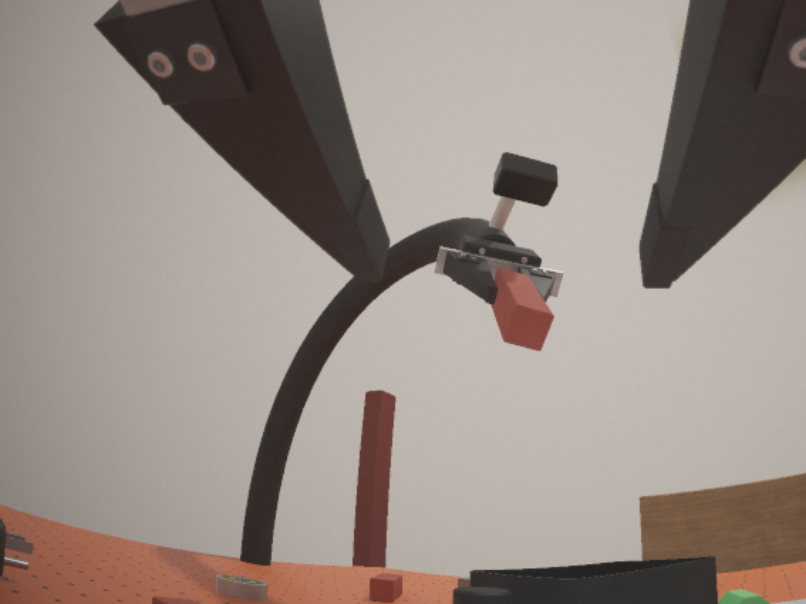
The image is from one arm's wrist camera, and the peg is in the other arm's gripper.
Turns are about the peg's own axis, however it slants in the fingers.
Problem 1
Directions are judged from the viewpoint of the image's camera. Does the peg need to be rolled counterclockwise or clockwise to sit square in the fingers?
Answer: counterclockwise
